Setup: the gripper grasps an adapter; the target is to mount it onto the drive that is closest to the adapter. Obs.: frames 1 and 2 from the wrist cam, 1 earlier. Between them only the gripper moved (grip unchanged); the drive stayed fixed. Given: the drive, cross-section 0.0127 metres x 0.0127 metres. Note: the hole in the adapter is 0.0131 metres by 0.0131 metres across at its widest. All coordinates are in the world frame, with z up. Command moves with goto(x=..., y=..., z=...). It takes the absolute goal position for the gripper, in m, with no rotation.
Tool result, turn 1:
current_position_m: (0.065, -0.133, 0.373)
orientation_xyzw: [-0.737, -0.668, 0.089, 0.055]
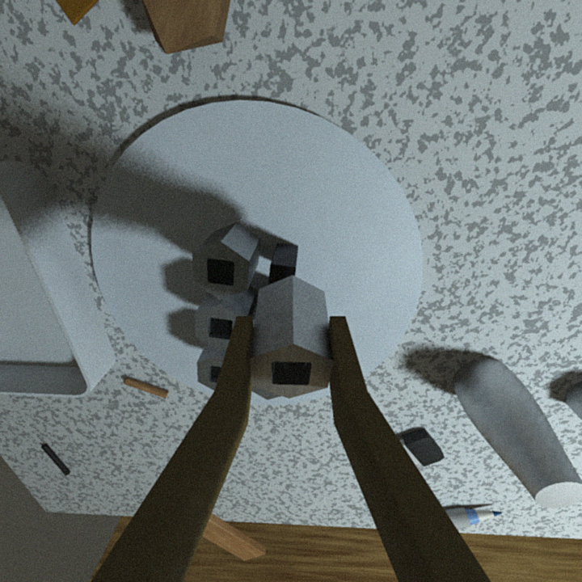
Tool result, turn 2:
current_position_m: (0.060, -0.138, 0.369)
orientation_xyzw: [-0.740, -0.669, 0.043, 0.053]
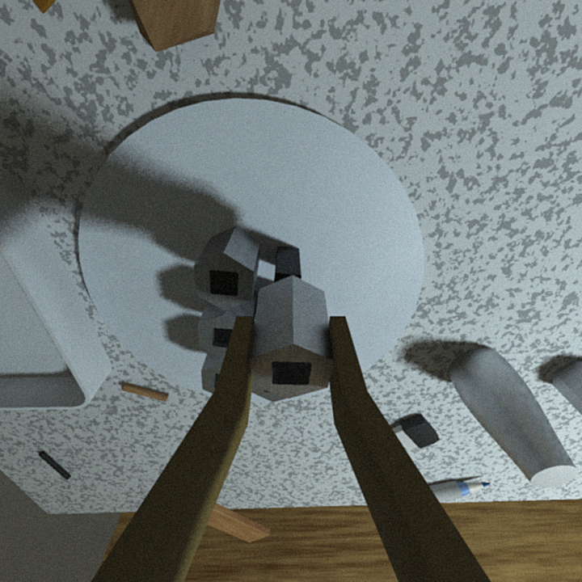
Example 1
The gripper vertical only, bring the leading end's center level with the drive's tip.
goto(x=0.060, y=-0.138, z=0.351)
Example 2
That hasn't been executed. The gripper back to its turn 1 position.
goto(x=0.065, y=-0.133, z=0.373)
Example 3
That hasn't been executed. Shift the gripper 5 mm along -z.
goto(x=0.060, y=-0.138, z=0.364)
